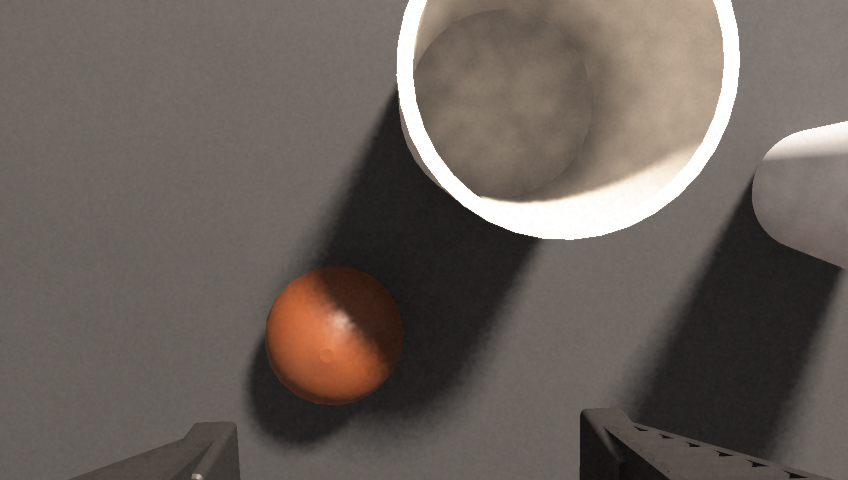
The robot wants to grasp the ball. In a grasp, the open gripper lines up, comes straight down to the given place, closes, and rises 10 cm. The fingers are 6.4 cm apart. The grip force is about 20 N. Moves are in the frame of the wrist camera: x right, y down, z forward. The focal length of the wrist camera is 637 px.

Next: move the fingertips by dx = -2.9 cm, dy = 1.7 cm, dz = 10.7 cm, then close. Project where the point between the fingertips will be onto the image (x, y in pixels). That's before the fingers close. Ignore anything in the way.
[336, 403]

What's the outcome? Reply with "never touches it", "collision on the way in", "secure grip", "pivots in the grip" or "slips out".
slips out

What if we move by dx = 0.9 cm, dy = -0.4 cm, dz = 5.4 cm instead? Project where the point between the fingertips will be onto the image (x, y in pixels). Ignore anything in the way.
[447, 378]

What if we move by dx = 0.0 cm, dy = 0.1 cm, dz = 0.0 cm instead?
[408, 463]

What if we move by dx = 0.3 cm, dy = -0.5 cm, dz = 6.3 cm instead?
[426, 366]

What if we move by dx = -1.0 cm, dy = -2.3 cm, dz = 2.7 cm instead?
[370, 320]
